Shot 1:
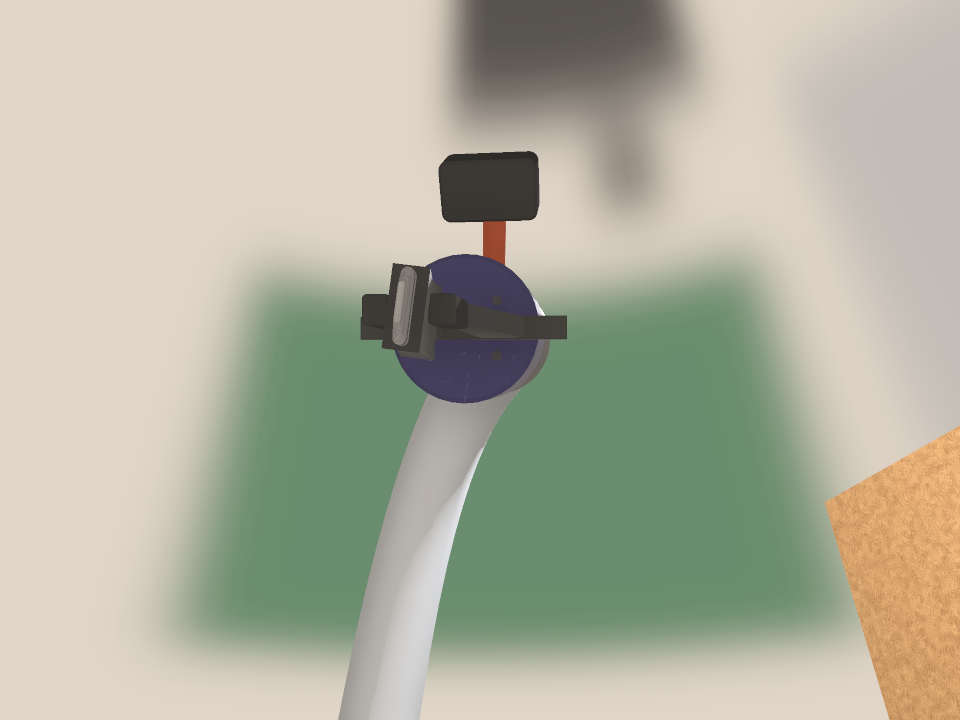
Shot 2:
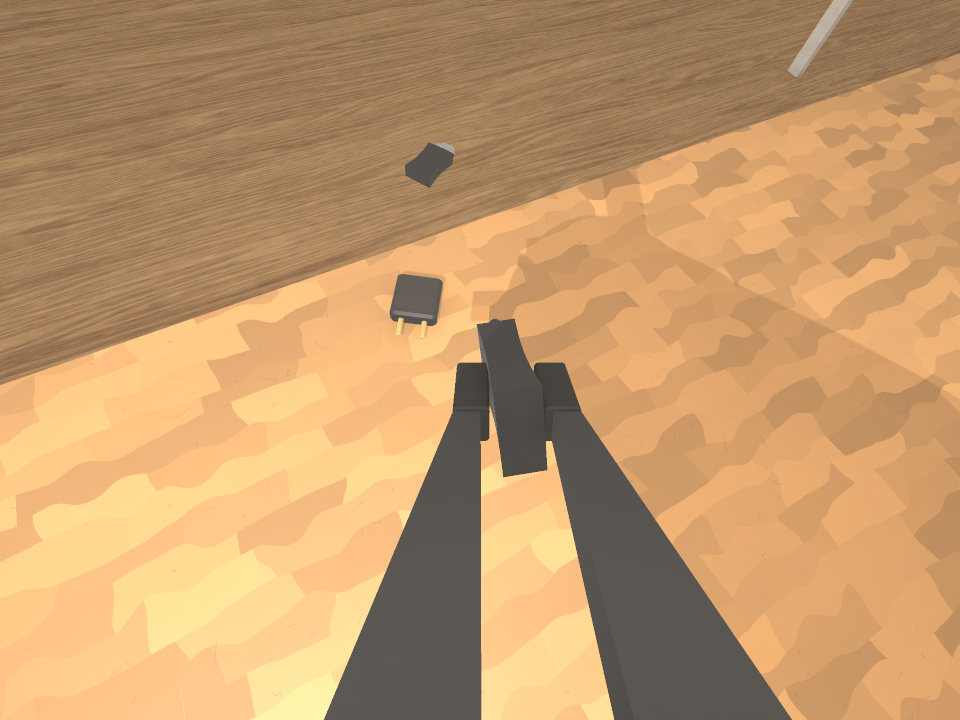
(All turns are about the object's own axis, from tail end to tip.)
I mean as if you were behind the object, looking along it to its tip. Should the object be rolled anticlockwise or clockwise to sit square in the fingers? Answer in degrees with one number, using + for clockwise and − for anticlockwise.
7
